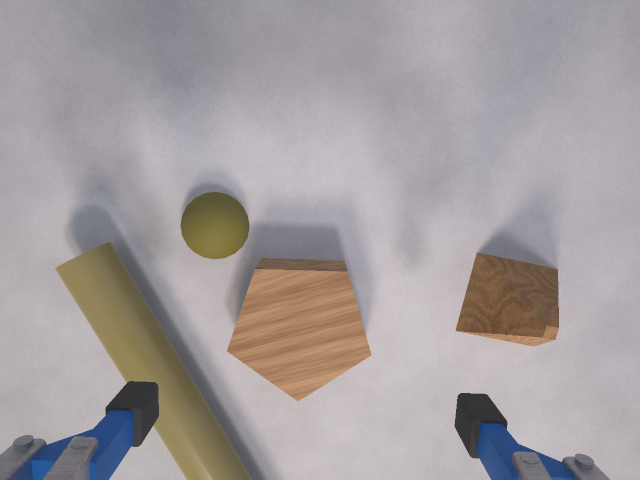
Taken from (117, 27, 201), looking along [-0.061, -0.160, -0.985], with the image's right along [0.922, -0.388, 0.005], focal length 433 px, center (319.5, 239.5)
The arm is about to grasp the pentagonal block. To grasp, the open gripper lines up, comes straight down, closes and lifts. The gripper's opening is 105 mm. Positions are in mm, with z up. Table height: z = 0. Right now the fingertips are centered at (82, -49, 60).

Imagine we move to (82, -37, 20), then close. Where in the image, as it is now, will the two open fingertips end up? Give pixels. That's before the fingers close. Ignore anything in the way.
(181, 328) and (419, 337)

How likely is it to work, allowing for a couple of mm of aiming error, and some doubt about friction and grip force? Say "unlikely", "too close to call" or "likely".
too close to call

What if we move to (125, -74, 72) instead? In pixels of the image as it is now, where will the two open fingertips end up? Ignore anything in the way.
(300, 436) and (616, 447)

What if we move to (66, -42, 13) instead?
(158, 343) and (386, 352)

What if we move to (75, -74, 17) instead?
(204, 400) and (431, 408)

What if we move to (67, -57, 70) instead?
(121, 450) and (432, 460)

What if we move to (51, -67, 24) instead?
(145, 415) and (380, 423)

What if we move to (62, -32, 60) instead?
(87, 379) and (387, 390)
